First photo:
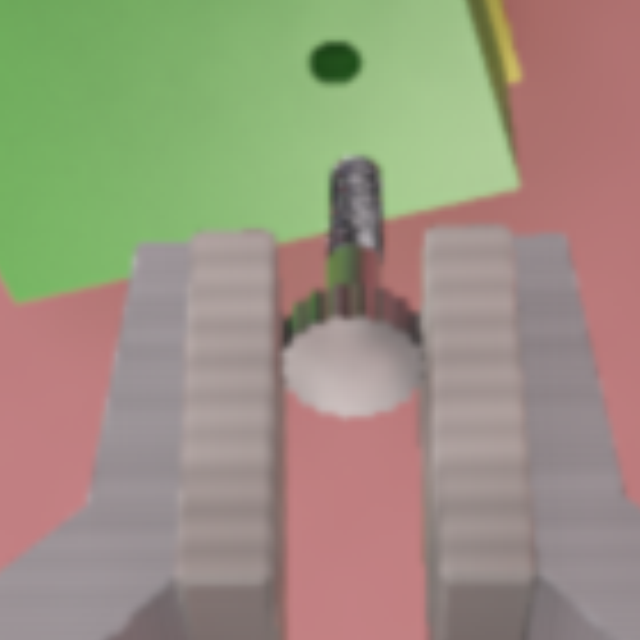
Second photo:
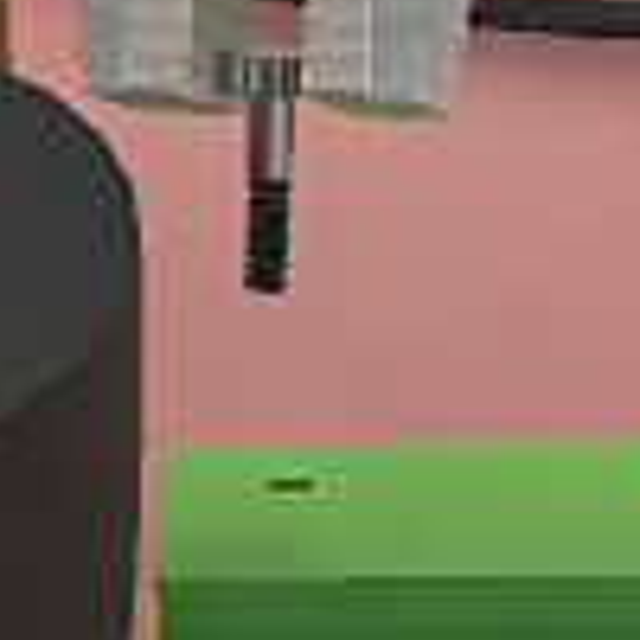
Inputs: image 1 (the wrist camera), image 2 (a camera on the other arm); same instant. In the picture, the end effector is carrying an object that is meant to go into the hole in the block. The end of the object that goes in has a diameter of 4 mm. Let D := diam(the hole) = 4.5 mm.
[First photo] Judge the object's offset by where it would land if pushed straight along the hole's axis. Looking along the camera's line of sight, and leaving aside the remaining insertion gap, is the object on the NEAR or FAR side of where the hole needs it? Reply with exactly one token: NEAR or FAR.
NEAR
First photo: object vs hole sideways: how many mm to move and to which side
2 mm, left
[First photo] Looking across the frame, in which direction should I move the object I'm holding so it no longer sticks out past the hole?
To the left.
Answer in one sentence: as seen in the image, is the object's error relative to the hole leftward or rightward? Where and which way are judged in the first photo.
Its error is rightward.
